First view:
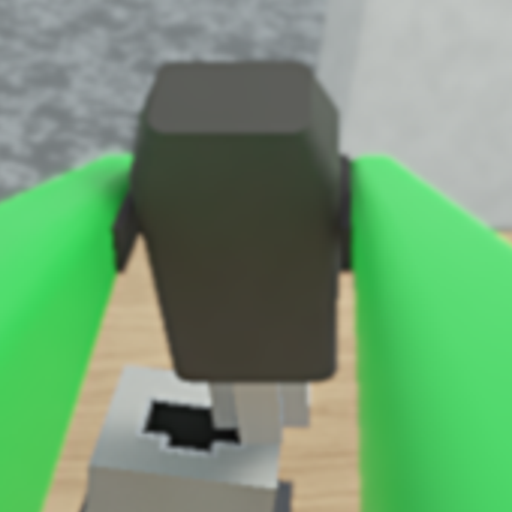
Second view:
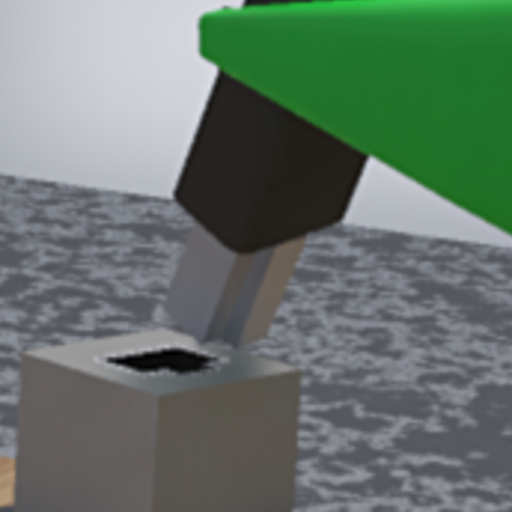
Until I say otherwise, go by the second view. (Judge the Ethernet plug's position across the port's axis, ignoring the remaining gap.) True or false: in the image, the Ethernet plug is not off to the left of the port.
True

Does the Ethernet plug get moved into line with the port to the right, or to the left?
left

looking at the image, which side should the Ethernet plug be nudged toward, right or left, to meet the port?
left

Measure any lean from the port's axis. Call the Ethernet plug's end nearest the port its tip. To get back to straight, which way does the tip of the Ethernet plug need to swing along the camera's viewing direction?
Toward the camera

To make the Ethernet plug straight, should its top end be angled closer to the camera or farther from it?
It should be angled farther from the camera.

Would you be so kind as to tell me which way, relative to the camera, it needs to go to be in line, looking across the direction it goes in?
Toward the camera

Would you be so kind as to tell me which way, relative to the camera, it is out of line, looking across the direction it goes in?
Away from the camera

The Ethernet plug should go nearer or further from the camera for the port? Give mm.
Nearer, 5.9 mm.

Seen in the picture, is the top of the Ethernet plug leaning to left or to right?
right
